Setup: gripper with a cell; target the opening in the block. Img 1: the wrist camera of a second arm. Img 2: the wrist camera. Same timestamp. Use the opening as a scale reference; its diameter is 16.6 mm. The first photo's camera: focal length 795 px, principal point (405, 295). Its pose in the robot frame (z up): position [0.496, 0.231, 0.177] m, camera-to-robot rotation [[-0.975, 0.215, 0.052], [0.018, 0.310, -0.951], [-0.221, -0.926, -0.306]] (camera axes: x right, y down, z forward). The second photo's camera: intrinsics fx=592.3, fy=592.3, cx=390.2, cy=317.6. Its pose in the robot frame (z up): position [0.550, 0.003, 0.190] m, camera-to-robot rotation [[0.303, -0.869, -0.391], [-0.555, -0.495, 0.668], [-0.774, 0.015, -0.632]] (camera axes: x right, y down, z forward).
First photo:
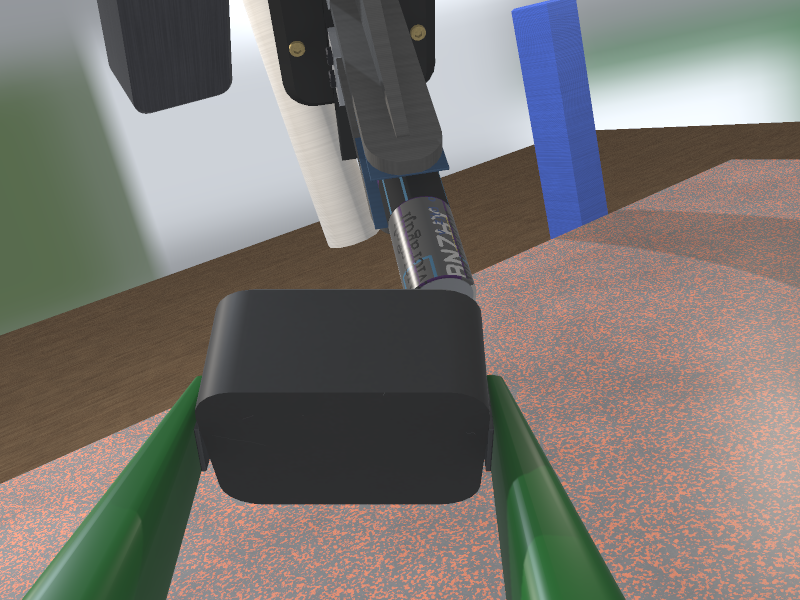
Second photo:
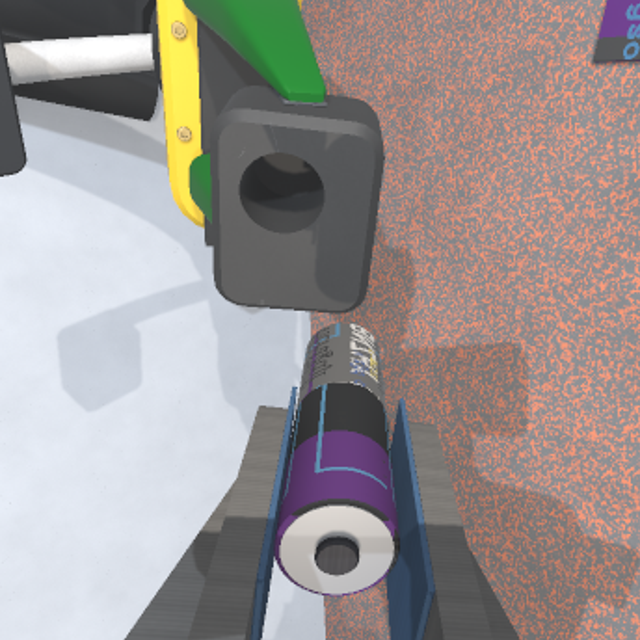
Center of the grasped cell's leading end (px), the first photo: (442, 300)
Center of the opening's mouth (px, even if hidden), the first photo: (314, 336)
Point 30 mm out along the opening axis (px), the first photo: (326, 217)
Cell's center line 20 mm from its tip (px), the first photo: (423, 230)
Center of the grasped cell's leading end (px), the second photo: (343, 356)
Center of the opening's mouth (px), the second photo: (282, 194)
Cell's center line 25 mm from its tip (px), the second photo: (340, 429)
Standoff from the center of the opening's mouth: 20.8 mm
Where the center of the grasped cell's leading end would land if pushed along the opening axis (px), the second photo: (343, 300)
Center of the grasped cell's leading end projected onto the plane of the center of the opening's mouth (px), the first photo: (446, 384)
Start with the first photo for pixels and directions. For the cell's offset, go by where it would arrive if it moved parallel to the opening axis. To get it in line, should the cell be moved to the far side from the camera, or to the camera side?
To the camera side, 13.3 mm.
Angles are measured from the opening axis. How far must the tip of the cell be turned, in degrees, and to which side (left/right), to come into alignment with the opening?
11 degrees, left
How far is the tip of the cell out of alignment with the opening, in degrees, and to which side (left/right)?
11 degrees, right
